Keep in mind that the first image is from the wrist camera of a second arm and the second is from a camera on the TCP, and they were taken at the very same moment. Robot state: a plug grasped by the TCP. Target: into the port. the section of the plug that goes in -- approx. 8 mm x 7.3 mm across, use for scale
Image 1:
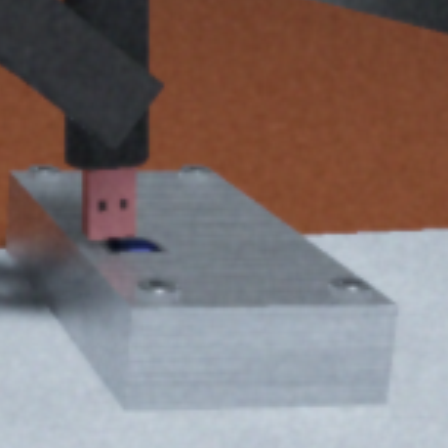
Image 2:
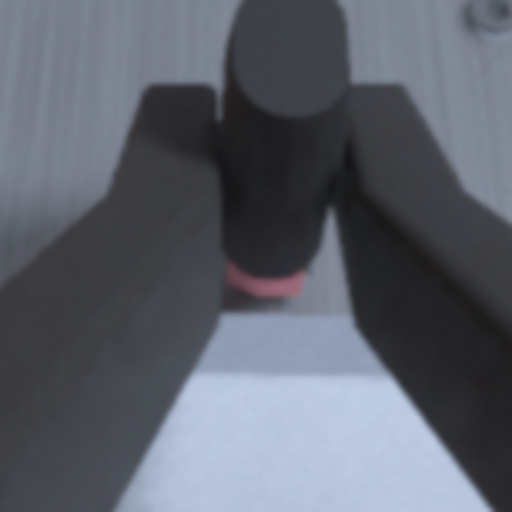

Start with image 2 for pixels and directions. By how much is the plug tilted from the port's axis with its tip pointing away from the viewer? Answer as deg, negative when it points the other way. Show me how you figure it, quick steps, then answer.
Tip at (263, 256)
30 mm back along its center line: (280, 129)
If it were straight, that would be at (273, 104)
The difference has a component of 23.6 px toward the viewer
At about 10.3 px/mm, that's 23.6 / 10.3 = 2.3 mm
Its top leans asin(2.3 / 30) = 4° that way, so its tip points away from the viewer
Answer: 4
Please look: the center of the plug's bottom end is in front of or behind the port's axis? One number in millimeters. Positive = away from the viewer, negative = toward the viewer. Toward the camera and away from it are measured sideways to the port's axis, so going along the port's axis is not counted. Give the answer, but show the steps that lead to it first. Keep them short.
Image 2: tip at (263, 256), port at (264, 226)
Image 1: tip at (106, 232), port at (131, 245)
Let g be the gap along the axis, d the offset away from image 2's camera, and s the offset to the right in image 2
s ≈ 0.1 mm
In image 2 it looks -2.9 mm out along the axis: 0.44 g + 0.9 d = -2.9
In image 1 it looks 1.8 mm out along the axis: 0.96 g + 0.06 d - 0.26 s = 1.8
Solving: g = 2.2 mm, d = -4.3 mm
Answer: -4.3
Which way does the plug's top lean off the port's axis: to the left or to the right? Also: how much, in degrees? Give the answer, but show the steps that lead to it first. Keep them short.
Tip at (263, 256)
30 mm back along its center line: (280, 129)
If it were straight, that would be at (273, 104)
The difference has a component of 8.7 px to the right
At about 11.66 px/mm, that's 8.7 / 11.66 = 0.7 mm
Its top leans asin(0.7 / 30) = 1° that way, so its tip points to the left
Answer: Right, 1°
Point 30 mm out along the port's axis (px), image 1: (144, 66)
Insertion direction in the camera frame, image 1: [-0.04, 0.97, 0.25]
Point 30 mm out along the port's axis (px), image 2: (273, 75)
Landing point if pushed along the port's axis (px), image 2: (262, 266)
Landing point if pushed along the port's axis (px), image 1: (105, 245)
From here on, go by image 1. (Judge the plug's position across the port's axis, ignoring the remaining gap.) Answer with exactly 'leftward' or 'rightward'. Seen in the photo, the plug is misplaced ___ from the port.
leftward
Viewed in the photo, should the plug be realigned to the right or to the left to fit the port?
Right
